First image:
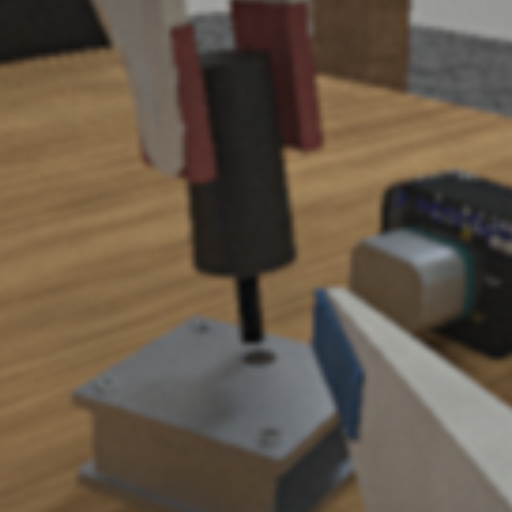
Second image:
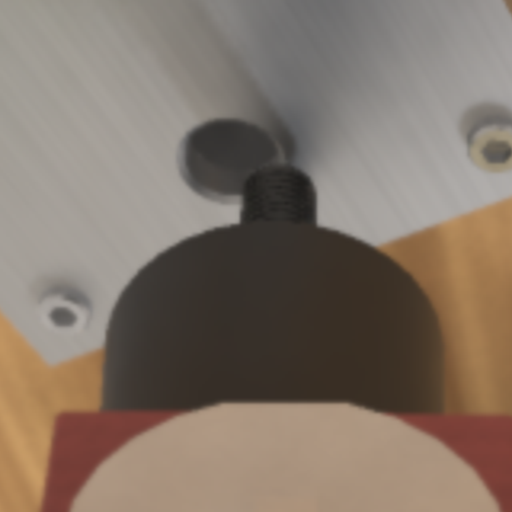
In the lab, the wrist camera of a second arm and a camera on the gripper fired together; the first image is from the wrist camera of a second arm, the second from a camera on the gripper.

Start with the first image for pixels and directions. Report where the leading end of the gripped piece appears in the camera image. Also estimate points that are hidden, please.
(252, 340)
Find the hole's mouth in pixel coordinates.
(257, 357)
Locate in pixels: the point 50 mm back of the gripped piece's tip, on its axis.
(231, 126)
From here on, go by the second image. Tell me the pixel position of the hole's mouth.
(231, 162)
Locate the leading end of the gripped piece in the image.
(279, 194)
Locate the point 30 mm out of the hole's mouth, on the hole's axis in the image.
(187, 447)
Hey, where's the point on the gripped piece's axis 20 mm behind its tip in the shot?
(274, 360)
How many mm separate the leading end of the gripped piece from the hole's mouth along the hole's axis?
2.4 mm
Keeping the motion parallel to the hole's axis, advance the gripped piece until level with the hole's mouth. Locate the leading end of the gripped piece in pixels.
(281, 174)
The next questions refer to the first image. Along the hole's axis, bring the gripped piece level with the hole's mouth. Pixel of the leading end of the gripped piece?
(252, 350)
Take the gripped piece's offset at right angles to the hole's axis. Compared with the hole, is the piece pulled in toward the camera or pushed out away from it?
Pushed out
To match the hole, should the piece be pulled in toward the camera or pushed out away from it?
Pulled in
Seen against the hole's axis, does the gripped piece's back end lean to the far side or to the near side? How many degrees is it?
far side, 1°
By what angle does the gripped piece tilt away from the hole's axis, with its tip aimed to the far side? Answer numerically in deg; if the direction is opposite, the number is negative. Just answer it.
-1
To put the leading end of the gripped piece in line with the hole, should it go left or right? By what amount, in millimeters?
right, 1.2 mm
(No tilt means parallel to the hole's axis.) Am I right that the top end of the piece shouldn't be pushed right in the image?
No
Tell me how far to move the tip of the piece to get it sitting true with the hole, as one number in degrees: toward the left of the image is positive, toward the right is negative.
6°
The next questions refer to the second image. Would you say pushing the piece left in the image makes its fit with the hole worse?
No
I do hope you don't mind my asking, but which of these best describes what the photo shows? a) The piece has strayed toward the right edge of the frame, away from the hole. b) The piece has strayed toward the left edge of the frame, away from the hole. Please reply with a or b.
a
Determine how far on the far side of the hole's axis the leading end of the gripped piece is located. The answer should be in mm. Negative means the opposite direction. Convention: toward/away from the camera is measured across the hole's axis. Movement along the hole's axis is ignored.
0.4
